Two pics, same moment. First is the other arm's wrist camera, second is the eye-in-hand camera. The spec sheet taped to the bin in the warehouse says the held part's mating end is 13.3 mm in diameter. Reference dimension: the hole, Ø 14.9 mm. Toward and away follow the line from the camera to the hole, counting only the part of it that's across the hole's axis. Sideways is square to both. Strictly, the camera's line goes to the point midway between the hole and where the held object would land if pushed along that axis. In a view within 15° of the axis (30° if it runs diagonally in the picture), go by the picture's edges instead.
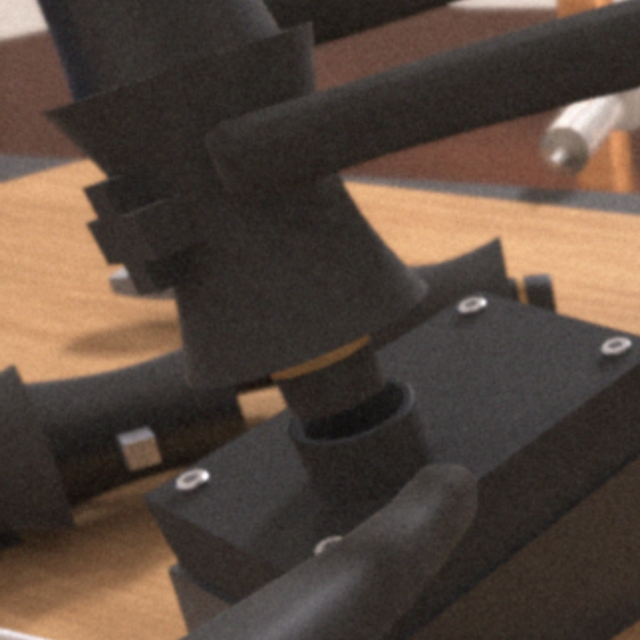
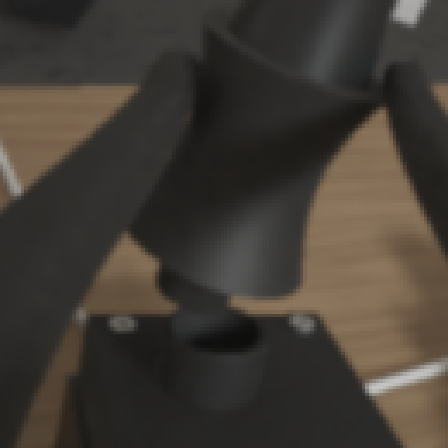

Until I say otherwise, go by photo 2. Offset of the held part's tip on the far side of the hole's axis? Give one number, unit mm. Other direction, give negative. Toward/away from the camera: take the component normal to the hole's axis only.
1
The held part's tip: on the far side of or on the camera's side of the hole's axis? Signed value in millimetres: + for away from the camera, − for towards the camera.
1
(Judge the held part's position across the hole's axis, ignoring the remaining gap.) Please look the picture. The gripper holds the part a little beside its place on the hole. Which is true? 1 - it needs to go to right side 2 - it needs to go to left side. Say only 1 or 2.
1
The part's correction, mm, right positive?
5 mm
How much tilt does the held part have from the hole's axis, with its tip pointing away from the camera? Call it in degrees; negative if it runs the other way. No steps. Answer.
-1
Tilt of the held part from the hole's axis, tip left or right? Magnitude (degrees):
13° left
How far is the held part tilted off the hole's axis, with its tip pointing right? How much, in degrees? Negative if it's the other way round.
-13
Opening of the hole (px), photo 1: (350, 409)
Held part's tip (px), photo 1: (341, 398)
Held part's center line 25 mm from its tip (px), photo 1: (254, 220)
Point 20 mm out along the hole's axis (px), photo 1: (296, 281)
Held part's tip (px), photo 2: (190, 292)
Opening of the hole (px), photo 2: (217, 327)
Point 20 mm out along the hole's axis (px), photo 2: (237, 218)
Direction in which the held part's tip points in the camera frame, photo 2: [-0.41, 0.89, 0.20]
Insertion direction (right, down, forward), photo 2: [-0.20, 0.95, 0.24]
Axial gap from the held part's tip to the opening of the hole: 5 mm
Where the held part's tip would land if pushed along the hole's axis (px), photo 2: (185, 318)
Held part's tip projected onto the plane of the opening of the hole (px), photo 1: (354, 429)
